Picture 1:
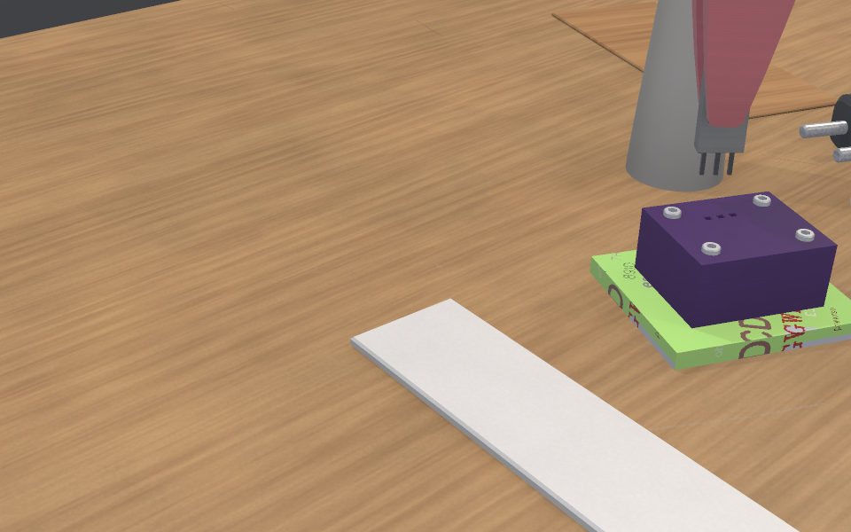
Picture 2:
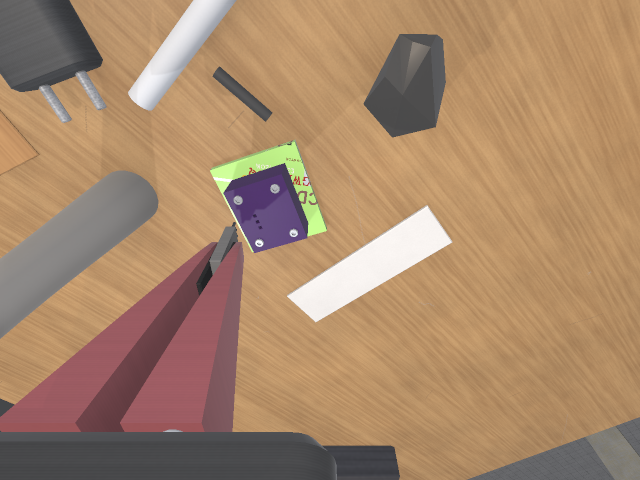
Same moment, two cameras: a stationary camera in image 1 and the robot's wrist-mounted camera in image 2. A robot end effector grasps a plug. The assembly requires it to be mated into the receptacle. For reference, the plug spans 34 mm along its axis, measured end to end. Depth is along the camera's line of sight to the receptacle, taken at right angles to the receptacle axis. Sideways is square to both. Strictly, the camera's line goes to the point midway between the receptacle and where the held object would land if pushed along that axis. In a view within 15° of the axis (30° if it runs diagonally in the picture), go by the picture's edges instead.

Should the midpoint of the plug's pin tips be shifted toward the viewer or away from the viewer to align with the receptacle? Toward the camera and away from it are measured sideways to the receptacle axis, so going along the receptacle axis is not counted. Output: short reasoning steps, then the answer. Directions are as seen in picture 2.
Picture 2: leading end at (235, 229), receptacle at (257, 221)
Picture 1: leading end at (715, 174), receptacle at (720, 216)
Let g be the gap along the axis, d the offset away from picture 2's camera, and s the offset to the right in picture 2
s ≈ -8.5 mm
In picture 2 it looks 6.9 mm out along the axis: 0.49 g + 0.87 d + 0.05 s = 6.9
In picture 1 it looks 10.3 mm out along the axis: 0.9 g + 0.07 d - 0.43 s = 10.3
Solving: g = 7.0 mm, d = 4.5 mm
Answer: Toward
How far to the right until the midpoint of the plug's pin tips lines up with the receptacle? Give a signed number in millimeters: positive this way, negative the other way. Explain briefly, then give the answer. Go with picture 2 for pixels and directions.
Leading end at (235, 229), receptacle at (257, 221)
Gap along the axis ≈ 7.0 mm
Pushed straight in, it lands at (238, 222)
Its miss has a component of 17.1 px to the left
Scale that way ≈ 2.02 px/mm
Offset = 17.1 / 2.02 = 8.5 mm
Answer: 8.5
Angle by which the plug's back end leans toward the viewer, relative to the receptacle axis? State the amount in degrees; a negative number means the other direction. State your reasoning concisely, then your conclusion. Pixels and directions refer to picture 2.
If it were straight, the plug would be seen about 32° from end-on
It's seen about 33° from end-on
Its back end leans 33 - 32 = 1° away from the viewer, so its leading end points toward the viewer
Answer: -1
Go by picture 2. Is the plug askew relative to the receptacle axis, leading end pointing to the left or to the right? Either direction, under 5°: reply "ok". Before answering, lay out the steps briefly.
Leading end at (235, 229)
20 mm back along its center line: (225, 252)
If it were straight, that would be at (225, 251)
The difference has a component of 0.8 px to the right
At about 2.38 px/mm, that's 0.8 / 2.38 = 0.3 mm
Its back end leans asin(0.3 / 20) = 1° that way, so its leading end points to the left
Answer: ok
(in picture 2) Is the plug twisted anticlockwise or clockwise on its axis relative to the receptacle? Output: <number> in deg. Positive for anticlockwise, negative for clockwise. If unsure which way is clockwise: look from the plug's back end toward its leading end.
-18
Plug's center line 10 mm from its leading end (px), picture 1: (720, 137)
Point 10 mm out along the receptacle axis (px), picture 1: (726, 179)
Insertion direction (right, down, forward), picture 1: [-0.02, 0.87, 0.50]
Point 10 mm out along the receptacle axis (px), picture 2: (254, 231)
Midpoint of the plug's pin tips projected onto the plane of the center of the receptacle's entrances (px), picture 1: (711, 199)
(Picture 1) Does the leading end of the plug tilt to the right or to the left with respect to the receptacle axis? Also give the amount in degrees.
Right, 1°
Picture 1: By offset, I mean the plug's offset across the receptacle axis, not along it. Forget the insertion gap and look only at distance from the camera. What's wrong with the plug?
Too far from the camera.
